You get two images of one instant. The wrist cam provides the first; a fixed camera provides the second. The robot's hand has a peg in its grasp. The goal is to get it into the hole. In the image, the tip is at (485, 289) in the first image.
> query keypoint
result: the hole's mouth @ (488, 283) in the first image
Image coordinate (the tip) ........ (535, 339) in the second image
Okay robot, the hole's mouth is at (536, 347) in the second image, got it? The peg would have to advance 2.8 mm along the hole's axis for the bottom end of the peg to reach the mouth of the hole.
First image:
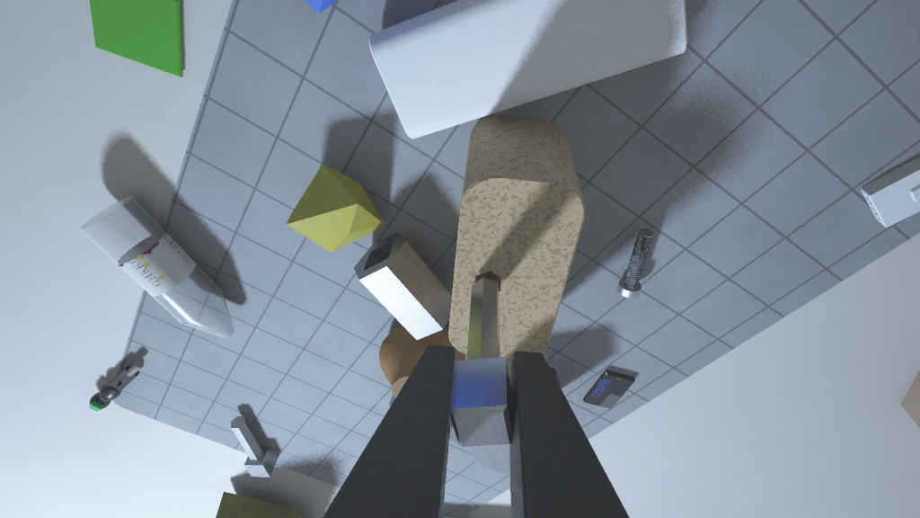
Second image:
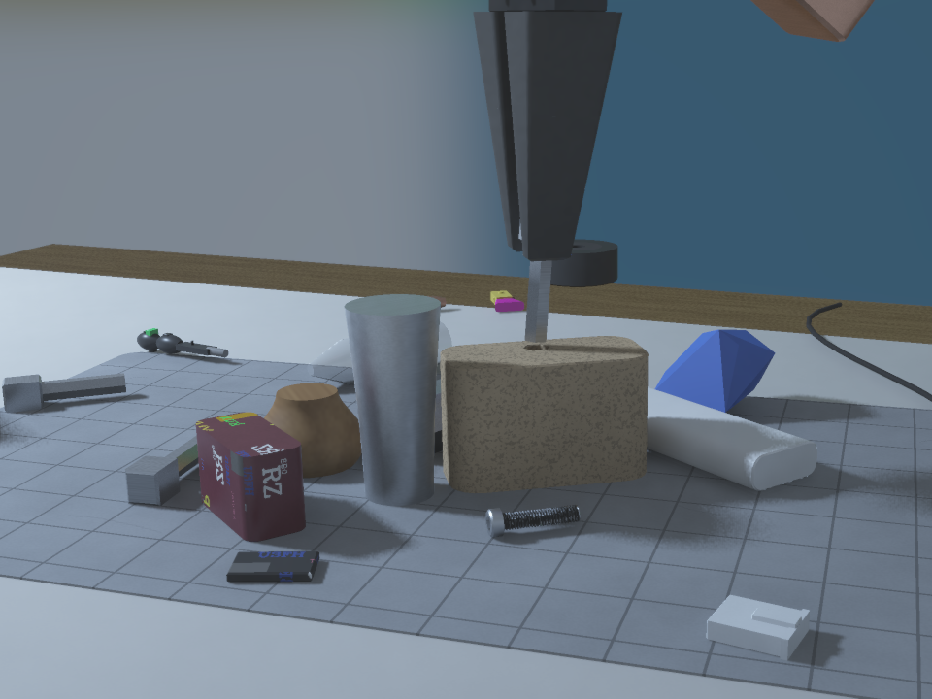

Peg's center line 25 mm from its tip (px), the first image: (484, 344)
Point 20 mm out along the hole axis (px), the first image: (486, 328)
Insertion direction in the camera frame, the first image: [0.07, -0.60, 0.79]
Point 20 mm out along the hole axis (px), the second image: (536, 294)
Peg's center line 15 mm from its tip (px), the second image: (538, 300)
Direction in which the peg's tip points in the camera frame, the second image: [-0.06, 0.97, 0.24]
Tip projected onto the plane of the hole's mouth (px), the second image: (535, 346)
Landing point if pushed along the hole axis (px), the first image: (485, 283)

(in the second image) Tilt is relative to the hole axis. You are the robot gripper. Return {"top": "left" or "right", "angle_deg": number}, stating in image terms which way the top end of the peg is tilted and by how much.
{"top": "right", "angle_deg": 4}

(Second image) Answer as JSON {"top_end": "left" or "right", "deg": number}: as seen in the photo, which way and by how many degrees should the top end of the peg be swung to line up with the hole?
{"top_end": "left", "deg": 4}

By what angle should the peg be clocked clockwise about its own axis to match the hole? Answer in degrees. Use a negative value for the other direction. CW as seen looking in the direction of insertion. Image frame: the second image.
15

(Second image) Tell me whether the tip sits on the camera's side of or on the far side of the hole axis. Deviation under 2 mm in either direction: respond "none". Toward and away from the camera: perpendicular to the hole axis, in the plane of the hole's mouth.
none

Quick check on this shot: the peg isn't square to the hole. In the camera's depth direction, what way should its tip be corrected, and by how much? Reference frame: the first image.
Toward the camera, 4°

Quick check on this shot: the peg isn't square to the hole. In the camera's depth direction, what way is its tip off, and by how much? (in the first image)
Away from the camera, 4°
